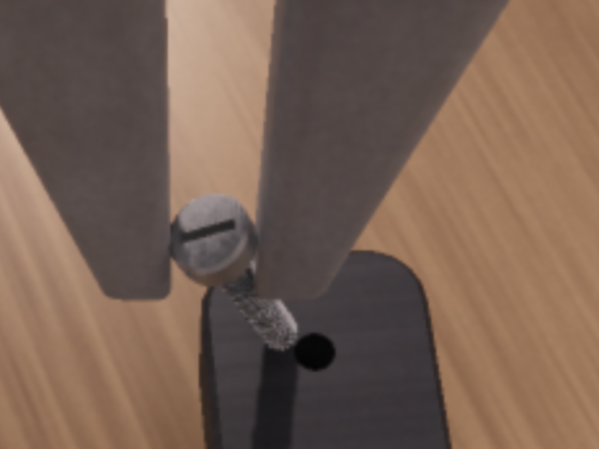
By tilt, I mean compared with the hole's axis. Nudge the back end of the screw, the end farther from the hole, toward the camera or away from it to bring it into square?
Away from it
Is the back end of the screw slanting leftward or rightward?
It slants leftward.
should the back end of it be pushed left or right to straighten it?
right
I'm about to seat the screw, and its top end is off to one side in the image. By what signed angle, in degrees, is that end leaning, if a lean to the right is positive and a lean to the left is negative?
-19°
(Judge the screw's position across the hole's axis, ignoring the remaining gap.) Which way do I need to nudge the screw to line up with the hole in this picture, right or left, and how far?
Right, 3 mm
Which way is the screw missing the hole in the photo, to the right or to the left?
It's missing it to the left.
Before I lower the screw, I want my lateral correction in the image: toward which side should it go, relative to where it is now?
The right.
